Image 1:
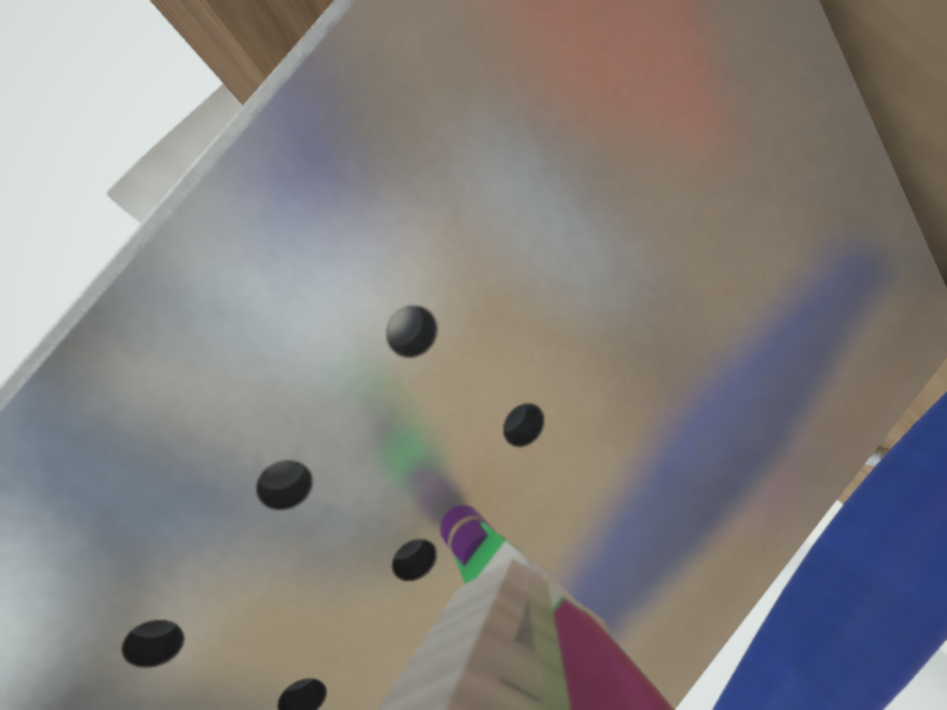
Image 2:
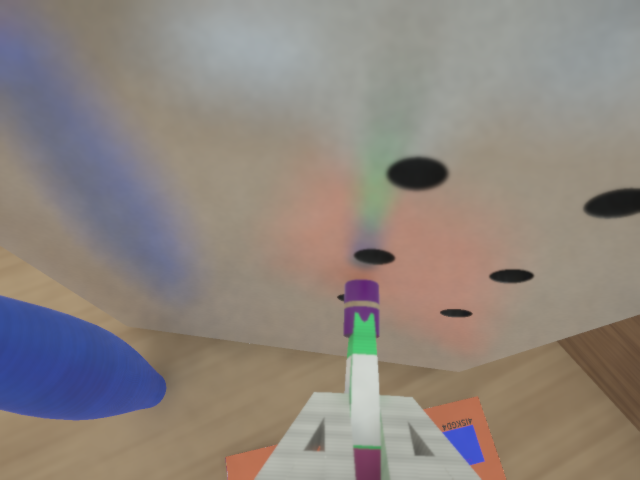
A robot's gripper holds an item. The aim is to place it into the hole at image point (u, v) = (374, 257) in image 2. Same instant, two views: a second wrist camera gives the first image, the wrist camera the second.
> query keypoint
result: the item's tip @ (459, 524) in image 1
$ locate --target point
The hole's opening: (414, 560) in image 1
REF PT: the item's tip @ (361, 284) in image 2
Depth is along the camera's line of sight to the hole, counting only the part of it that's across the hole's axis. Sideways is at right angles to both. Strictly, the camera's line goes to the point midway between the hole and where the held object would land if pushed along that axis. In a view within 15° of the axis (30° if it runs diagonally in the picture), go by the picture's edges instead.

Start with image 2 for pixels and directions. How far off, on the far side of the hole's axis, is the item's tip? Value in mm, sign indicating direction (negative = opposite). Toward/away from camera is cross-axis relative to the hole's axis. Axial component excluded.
7.2
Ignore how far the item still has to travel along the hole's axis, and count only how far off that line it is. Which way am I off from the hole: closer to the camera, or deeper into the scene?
Deeper into the scene.
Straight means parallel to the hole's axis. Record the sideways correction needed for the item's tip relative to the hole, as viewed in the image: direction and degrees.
Right, 4°
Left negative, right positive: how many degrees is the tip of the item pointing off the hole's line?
-4°
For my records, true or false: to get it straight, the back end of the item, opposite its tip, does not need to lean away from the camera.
True
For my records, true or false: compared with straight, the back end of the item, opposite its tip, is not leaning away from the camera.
False
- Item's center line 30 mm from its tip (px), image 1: (591, 691)
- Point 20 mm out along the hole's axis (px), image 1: (481, 674)
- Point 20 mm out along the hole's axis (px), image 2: (363, 401)
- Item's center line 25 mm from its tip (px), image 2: (360, 458)
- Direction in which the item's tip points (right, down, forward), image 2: [0.05, -0.92, 0.38]
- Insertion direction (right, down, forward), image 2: [0.12, -0.90, 0.41]
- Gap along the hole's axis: 1.9 mm
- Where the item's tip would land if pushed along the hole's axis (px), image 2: (362, 273)
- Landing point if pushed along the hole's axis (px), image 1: (454, 516)
